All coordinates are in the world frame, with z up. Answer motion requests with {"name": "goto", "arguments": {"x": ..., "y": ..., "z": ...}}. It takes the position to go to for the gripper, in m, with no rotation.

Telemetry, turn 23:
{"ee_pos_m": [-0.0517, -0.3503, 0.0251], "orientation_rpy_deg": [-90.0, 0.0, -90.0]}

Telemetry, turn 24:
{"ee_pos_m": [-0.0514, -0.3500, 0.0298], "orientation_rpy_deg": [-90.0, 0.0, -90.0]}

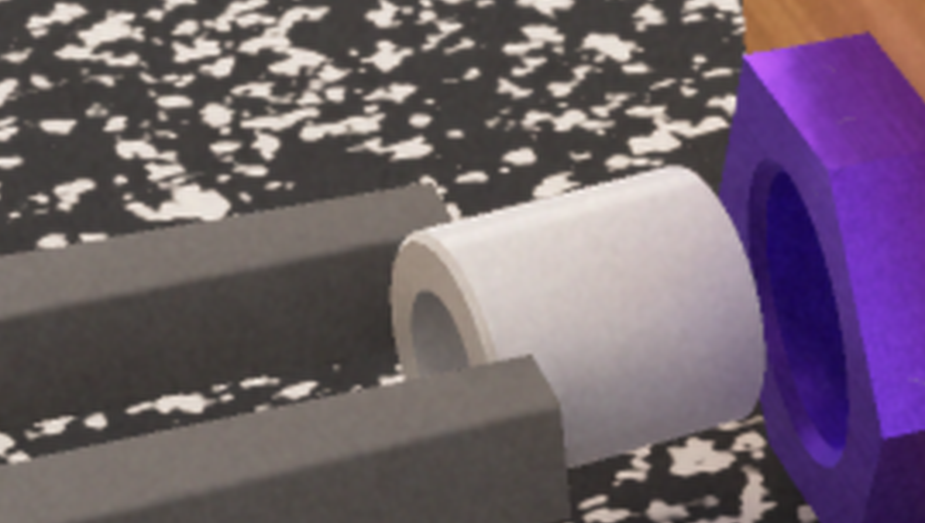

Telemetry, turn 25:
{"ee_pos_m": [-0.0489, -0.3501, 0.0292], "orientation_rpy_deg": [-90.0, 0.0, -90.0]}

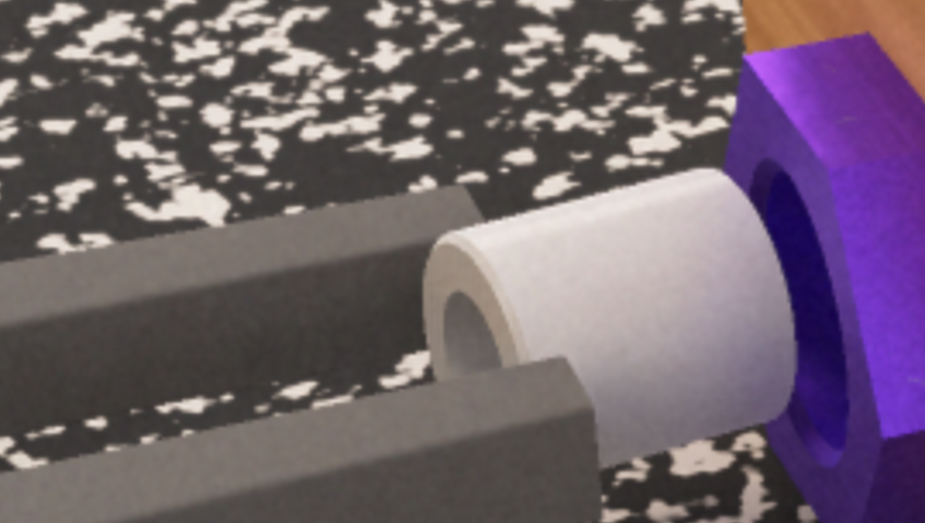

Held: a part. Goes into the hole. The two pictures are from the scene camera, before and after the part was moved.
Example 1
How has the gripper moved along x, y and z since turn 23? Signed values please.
[0.0028, 0.0002, 0.0041]

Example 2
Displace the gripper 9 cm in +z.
{"name": "goto", "arguments": {"x": -0.0489, "y": -0.3501, "z": 0.1192}}

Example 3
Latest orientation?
[-90.0, 0.0, -90.0]
